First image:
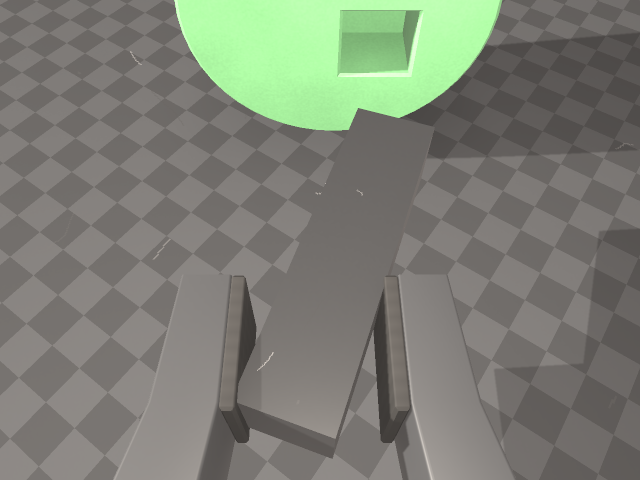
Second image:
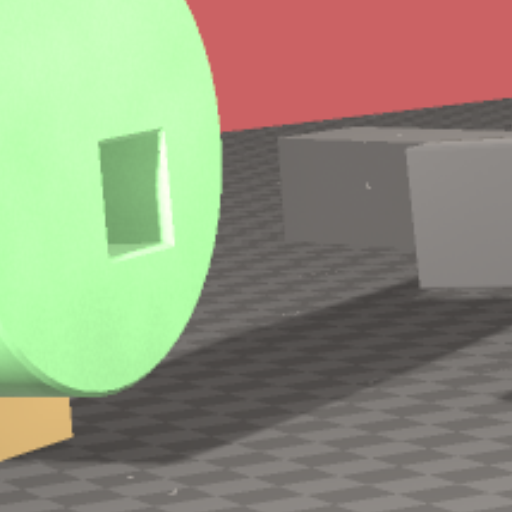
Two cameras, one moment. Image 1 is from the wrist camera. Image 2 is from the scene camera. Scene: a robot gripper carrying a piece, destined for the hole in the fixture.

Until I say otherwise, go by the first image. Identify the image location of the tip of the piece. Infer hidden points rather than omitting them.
(391, 144)
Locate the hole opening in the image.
(377, 45)
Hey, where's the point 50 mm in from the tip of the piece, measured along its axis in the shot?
(316, 347)
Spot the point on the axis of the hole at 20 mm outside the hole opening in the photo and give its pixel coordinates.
(383, 99)
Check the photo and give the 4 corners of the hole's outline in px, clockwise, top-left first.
(343, 13), (420, 13), (408, 74), (340, 74)
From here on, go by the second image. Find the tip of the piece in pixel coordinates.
(320, 183)
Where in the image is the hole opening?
(137, 194)
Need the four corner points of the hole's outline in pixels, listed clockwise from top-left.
(101, 144), (162, 132), (171, 242), (111, 258)
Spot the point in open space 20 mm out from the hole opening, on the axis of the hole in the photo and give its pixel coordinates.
(238, 191)
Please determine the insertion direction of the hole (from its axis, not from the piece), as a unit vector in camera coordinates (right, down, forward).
[-0.84, 0.08, 0.54]
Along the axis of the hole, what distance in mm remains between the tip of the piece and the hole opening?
35 mm
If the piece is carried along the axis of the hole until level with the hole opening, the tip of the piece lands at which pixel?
(138, 189)
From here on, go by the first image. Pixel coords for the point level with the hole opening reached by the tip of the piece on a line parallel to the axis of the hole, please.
(380, 42)
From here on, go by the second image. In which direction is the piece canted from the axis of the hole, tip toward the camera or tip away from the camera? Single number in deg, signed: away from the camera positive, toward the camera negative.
19
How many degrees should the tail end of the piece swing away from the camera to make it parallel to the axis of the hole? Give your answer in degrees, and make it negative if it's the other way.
19
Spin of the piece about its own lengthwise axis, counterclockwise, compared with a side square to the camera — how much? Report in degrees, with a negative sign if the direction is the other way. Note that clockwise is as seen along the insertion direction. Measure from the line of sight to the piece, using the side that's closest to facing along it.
9
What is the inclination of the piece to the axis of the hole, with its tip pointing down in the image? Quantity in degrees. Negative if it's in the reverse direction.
-3
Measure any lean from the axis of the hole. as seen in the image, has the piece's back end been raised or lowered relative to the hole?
it's been lowered.
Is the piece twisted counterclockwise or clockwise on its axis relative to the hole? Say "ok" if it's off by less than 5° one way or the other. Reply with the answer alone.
ok
